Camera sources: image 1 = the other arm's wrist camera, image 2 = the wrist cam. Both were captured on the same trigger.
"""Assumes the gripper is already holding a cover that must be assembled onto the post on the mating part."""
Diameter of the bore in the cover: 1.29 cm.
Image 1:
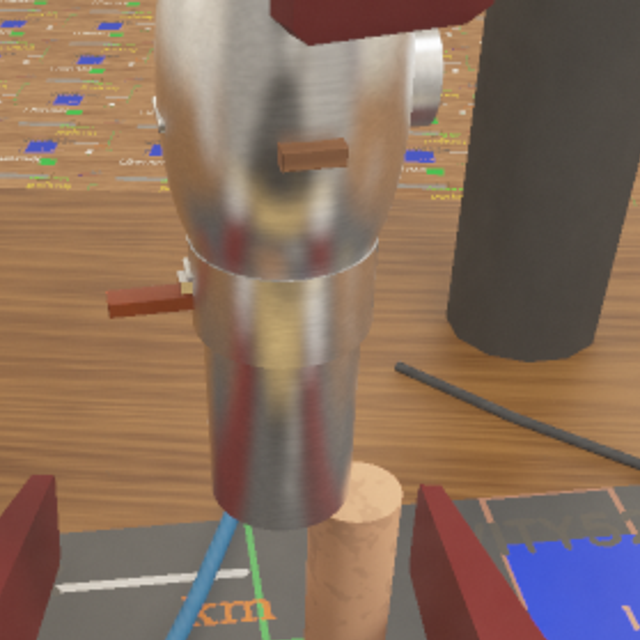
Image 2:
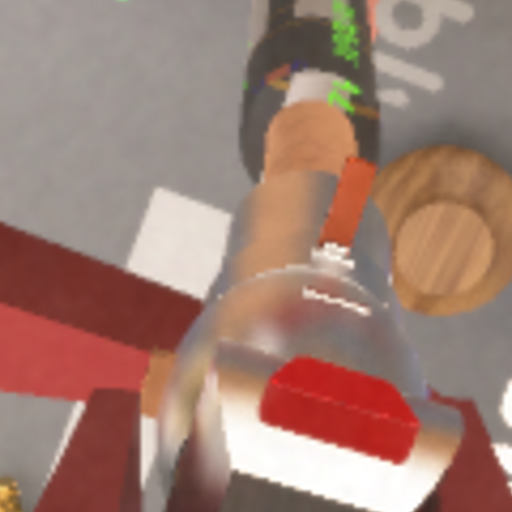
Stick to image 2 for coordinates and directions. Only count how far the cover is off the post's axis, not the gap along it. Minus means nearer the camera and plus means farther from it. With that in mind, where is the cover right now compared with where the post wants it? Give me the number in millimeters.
-11 mm
